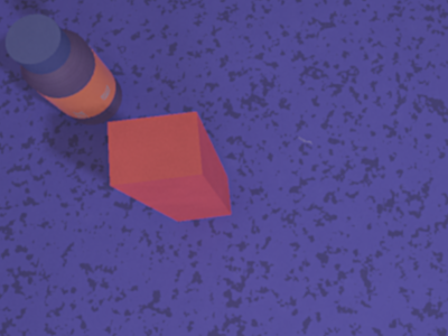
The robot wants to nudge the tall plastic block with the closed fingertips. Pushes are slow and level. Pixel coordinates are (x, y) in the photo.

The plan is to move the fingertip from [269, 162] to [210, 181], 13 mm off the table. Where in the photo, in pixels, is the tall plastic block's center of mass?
[184, 179]

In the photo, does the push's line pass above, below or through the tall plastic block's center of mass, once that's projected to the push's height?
Above it

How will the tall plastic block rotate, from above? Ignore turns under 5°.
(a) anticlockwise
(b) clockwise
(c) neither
a
